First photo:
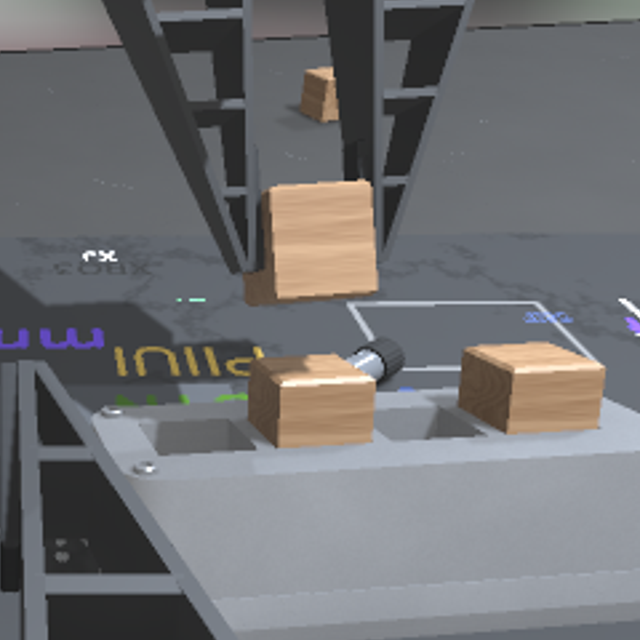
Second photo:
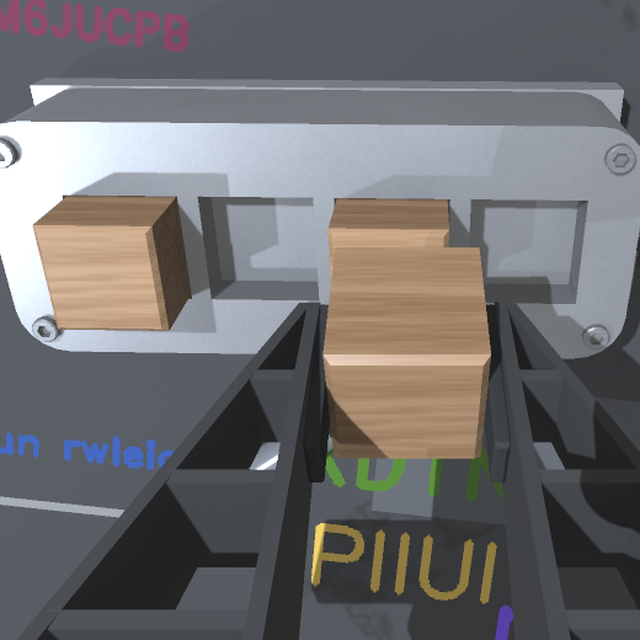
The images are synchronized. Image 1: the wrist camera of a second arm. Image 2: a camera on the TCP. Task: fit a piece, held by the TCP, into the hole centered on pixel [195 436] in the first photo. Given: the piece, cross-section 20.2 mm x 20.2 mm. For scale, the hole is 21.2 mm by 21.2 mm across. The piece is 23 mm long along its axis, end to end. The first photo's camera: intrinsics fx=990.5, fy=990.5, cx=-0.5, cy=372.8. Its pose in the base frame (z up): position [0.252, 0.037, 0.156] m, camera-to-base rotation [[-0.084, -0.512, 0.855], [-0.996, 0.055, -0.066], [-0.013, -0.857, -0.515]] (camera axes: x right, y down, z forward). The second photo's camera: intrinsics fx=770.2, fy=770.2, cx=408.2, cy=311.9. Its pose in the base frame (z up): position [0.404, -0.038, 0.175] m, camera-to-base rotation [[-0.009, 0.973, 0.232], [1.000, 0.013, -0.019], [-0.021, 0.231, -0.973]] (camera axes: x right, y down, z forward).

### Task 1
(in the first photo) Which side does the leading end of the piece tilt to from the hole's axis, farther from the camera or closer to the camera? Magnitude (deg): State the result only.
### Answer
closer, 13°
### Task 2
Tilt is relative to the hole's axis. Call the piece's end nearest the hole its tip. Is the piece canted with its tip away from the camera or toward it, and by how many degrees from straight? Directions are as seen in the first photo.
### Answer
Tip toward the camera, 13°
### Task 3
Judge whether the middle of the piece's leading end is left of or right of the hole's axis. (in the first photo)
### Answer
right
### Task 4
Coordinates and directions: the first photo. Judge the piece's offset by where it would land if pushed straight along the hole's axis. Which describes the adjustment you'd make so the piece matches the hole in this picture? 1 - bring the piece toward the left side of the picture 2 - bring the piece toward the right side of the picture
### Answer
1
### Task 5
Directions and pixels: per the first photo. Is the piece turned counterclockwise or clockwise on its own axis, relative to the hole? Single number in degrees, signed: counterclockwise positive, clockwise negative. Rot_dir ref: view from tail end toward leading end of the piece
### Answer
0
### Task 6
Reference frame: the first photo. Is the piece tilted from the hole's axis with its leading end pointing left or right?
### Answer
right
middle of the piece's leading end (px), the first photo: (308, 301)
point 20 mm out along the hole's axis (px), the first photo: (197, 347)
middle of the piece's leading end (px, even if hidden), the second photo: (407, 297)
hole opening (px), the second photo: (525, 253)
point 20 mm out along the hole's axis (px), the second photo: (538, 303)
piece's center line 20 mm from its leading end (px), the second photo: (407, 398)
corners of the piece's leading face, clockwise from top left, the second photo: (342, 248), (471, 248), (465, 340), (349, 340)
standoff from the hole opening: 30.1 mm
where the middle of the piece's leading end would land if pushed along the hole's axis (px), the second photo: (411, 222)
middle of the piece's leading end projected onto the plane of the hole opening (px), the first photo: (301, 439)
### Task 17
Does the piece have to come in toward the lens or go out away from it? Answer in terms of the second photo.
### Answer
out
